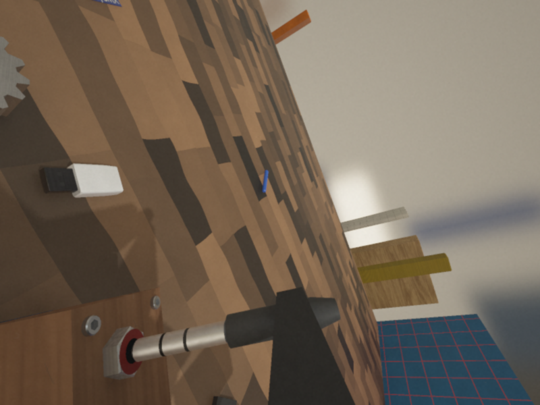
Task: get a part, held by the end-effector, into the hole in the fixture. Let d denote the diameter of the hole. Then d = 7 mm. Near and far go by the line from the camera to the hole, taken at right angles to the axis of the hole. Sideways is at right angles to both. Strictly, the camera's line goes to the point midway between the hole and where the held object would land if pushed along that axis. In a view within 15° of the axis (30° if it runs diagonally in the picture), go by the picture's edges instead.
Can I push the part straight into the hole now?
Yes. It's lined up and straight, so slide it straight in.

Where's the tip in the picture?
(136,350)

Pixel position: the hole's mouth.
(133,350)

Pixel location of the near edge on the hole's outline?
(125,352)

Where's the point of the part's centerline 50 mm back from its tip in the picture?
(293,317)

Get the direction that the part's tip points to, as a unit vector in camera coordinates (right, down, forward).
[-0.98, 0.22, 0.03]

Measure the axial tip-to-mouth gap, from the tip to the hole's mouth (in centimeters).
0.1 cm

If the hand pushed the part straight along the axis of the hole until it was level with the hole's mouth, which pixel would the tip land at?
(132,351)

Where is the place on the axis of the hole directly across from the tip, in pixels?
(136,349)
